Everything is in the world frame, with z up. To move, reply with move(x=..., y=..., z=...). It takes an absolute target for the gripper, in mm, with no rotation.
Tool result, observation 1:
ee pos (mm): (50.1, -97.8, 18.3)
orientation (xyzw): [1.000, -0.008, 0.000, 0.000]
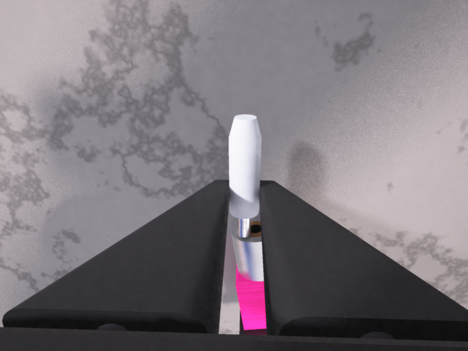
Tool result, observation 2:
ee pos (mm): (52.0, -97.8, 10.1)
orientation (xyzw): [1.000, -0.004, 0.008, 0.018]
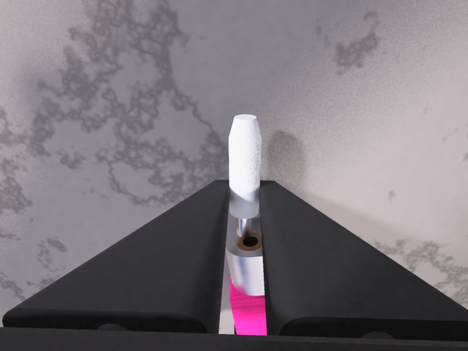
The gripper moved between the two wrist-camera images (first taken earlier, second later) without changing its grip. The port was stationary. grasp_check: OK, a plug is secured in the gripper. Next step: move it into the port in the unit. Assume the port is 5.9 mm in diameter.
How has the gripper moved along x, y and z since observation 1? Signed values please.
(1.9, 0.0, -8.2)
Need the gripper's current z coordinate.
10.1
